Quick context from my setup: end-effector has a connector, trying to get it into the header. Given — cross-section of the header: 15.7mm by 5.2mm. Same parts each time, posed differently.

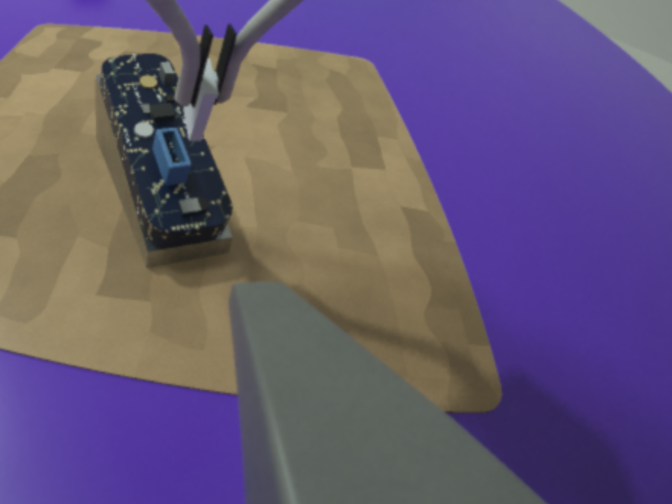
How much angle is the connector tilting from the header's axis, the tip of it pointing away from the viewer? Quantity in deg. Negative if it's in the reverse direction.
2.9
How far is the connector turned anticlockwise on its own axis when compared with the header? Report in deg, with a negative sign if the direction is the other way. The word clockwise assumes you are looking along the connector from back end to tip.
-9.5
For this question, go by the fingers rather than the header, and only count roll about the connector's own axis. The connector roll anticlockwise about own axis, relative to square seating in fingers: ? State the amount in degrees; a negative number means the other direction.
-9.5

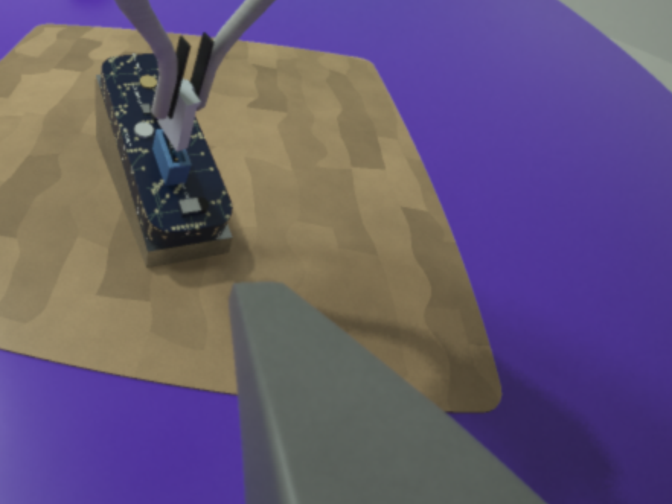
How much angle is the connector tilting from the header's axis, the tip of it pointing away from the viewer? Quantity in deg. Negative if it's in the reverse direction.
3.6
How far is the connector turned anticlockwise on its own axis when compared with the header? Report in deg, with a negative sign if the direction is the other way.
11.6
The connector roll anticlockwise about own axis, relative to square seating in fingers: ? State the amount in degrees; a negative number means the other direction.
0.2
